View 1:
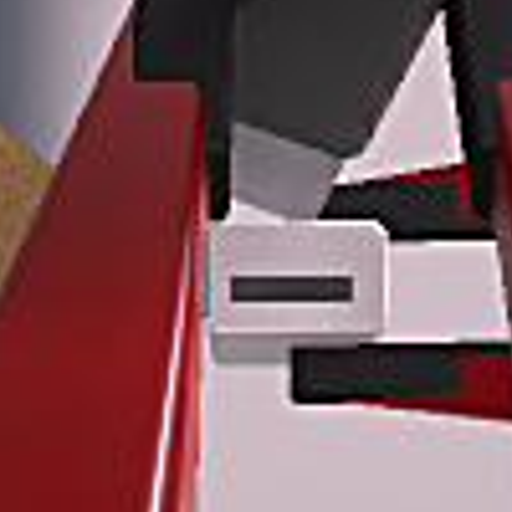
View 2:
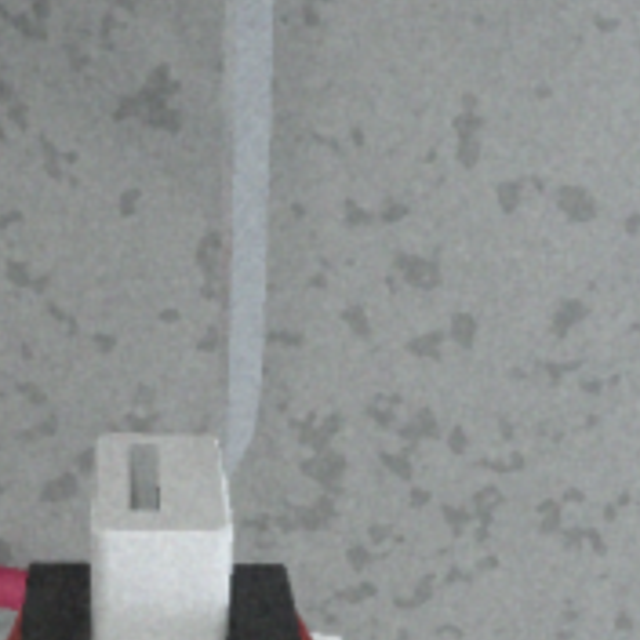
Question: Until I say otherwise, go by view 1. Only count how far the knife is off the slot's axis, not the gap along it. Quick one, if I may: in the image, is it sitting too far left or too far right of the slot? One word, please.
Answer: left

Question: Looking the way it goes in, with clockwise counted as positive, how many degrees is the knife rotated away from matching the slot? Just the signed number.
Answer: +20.0

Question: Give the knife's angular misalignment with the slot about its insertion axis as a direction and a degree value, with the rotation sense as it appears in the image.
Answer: clockwise 20.0 deg

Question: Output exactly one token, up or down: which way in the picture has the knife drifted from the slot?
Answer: up

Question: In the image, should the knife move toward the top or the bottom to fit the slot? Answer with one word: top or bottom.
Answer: bottom

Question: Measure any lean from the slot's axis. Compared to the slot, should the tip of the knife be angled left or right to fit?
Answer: Right.

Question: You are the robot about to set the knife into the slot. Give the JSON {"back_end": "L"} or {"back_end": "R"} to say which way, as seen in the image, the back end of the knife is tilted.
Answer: {"back_end": "R"}

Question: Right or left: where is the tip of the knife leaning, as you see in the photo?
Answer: left
